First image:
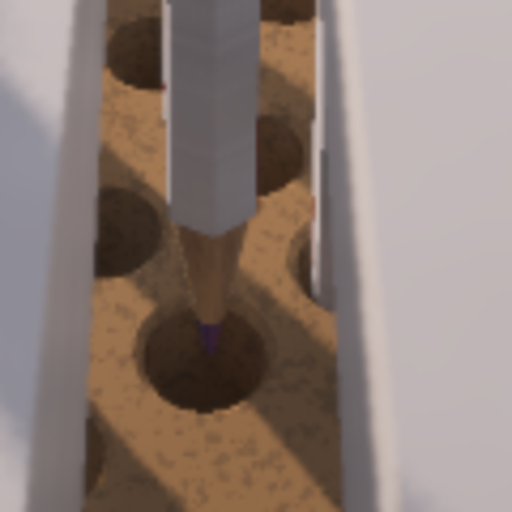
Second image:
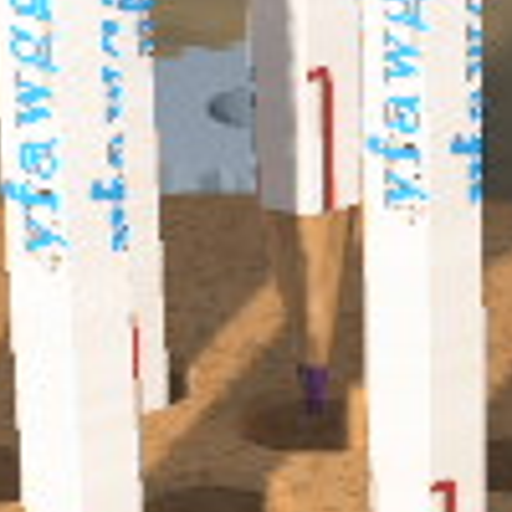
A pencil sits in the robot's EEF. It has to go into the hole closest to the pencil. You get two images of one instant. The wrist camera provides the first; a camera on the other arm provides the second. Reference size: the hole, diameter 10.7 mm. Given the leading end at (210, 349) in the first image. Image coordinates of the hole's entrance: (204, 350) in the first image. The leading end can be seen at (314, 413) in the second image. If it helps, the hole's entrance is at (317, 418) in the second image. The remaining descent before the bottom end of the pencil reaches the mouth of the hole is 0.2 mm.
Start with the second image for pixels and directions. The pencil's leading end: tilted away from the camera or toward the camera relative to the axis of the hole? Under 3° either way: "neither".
neither
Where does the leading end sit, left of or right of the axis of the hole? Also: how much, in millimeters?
left, 0.2 mm
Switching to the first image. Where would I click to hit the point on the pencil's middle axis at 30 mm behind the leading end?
(211, 69)
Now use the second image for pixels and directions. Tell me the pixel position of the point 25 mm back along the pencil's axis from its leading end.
(304, 80)
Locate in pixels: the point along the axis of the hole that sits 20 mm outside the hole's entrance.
(310, 154)
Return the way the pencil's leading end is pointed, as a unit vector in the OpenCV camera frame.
[-0.02, 0.89, 0.46]
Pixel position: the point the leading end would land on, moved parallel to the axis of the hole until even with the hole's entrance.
(314, 415)
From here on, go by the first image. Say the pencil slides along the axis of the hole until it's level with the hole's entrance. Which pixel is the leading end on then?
(210, 350)
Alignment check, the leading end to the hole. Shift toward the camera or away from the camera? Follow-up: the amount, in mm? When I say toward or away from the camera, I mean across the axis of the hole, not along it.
0.0 mm
